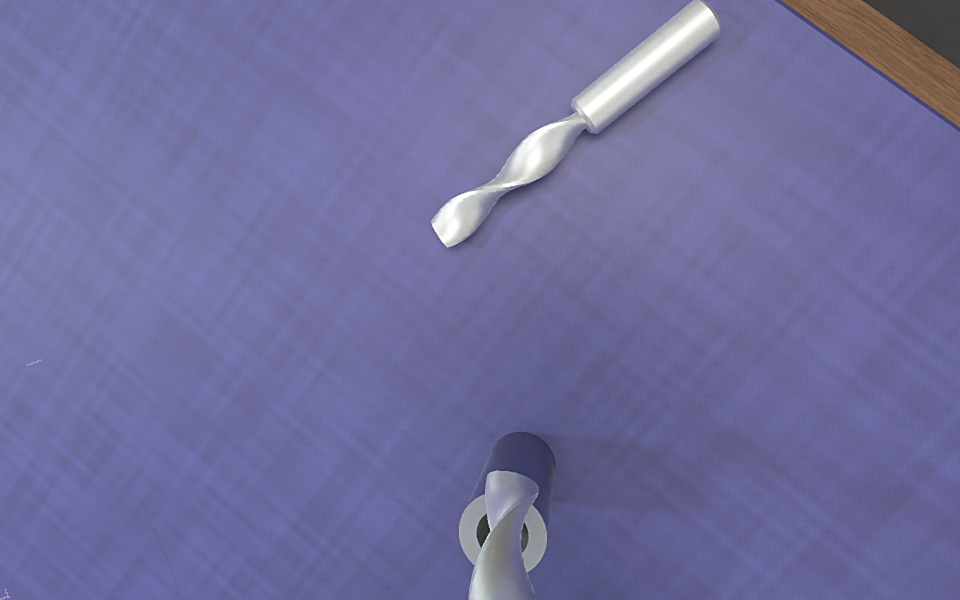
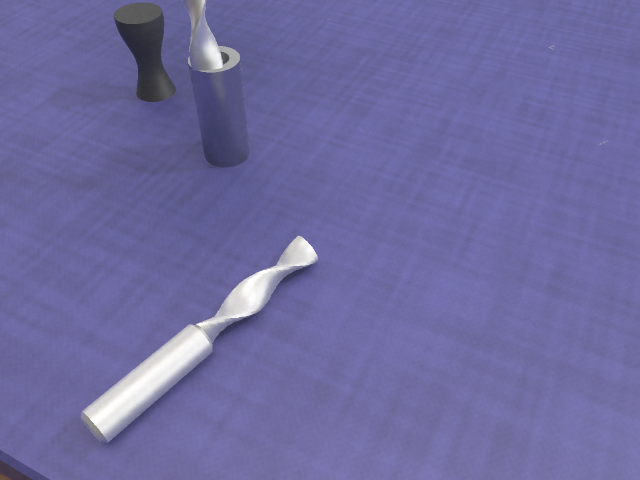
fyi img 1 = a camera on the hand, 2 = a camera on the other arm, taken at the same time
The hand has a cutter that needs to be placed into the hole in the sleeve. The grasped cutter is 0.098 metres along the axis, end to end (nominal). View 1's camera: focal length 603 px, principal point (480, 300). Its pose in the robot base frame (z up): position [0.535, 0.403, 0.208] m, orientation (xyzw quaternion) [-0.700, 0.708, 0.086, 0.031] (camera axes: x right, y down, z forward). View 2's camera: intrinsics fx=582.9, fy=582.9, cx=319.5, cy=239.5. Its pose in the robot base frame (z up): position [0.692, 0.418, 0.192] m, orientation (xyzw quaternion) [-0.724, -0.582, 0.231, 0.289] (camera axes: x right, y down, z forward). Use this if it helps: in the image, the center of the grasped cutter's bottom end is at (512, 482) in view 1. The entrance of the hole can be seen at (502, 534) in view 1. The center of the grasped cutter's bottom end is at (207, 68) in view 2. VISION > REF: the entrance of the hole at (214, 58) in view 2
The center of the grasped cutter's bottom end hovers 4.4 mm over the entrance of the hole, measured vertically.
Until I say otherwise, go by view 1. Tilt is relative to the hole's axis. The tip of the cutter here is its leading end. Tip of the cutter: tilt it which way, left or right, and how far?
7° to the right

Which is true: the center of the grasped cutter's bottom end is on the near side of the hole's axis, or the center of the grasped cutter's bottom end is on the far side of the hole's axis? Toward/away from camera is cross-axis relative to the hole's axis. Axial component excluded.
Near side

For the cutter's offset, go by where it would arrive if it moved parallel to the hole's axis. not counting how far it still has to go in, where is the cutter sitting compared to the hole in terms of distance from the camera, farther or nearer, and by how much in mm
nearer, 15.2 mm

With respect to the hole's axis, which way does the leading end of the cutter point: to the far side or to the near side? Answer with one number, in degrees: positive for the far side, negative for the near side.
-15
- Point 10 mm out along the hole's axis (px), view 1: (496, 555)
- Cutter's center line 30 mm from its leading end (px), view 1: (503, 584)
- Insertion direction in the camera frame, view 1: [0.17, -0.08, 0.98]
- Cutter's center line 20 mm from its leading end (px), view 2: (197, 14)
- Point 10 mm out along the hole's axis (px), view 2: (210, 36)
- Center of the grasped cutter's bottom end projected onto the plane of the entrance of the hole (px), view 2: (209, 78)
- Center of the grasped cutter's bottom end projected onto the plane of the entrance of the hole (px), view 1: (514, 475)

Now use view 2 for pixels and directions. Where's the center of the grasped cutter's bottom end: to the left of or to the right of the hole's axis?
Left

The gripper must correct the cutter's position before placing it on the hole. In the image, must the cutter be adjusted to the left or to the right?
To the right

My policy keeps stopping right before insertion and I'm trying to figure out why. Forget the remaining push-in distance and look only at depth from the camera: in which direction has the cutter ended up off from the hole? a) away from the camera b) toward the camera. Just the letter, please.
b
